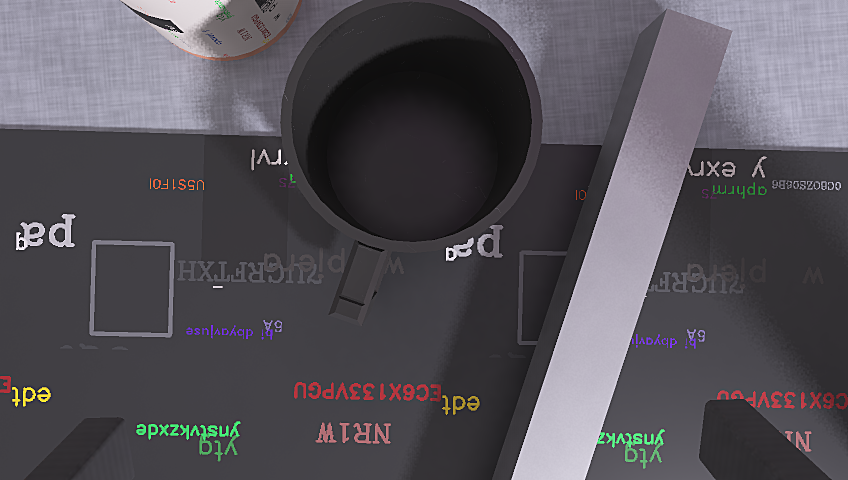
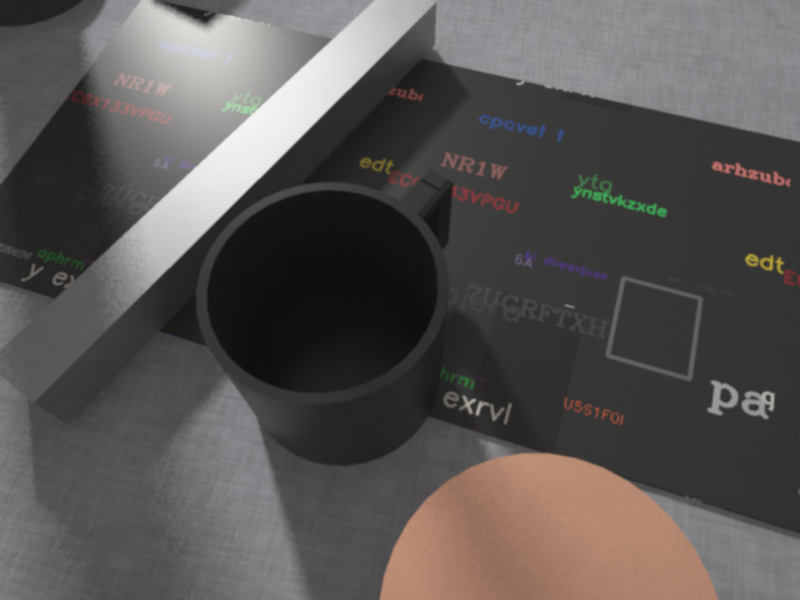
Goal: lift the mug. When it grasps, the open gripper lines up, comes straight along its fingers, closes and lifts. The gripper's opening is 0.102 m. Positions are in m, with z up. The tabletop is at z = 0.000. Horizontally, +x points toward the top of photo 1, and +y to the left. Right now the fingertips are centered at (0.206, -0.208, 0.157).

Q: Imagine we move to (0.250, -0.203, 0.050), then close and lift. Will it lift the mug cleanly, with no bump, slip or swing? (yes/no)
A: yes

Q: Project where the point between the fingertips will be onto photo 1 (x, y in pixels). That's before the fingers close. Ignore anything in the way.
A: (404, 216)

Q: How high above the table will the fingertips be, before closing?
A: 0.050 m

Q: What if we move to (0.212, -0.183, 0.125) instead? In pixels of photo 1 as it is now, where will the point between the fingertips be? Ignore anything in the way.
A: (312, 366)

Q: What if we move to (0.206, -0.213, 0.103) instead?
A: (435, 371)
